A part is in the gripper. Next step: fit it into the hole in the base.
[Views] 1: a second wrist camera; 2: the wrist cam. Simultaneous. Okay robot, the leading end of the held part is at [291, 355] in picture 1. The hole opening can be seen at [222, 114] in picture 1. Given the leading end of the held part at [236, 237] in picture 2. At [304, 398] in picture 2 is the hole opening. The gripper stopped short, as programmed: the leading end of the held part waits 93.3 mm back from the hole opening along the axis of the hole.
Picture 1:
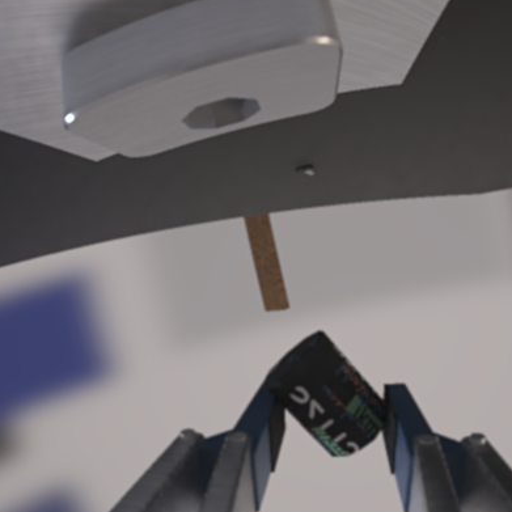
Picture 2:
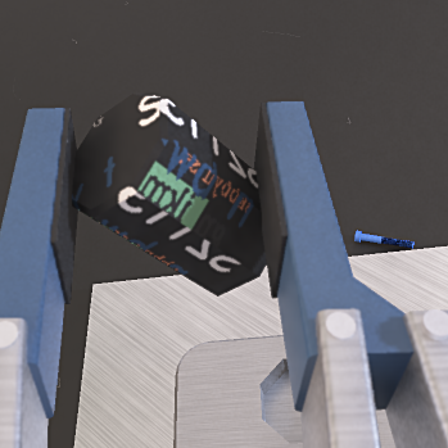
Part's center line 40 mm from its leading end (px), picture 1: [359, 429]
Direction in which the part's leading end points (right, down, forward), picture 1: [-0.64, -0.76, -0.15]
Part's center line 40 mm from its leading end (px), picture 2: [117, 152]
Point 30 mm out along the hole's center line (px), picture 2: [293, 356]
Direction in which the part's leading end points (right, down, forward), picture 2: [0.67, 0.51, 0.54]
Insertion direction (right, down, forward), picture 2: [0.25, 0.67, 0.70]
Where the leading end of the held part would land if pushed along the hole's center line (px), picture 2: [285, 400]
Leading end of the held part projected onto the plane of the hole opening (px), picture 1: [237, 109]

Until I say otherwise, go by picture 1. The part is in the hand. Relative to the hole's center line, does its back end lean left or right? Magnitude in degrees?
Right, 27 degrees

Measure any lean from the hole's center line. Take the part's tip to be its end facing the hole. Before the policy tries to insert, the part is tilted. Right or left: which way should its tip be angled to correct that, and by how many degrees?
Right, 27 degrees

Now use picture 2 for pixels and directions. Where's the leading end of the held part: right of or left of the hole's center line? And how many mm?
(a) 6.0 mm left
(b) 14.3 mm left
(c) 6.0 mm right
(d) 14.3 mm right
a

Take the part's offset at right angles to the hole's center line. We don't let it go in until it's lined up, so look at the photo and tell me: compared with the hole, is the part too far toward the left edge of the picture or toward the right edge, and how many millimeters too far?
Toward the left edge, 6.0 mm
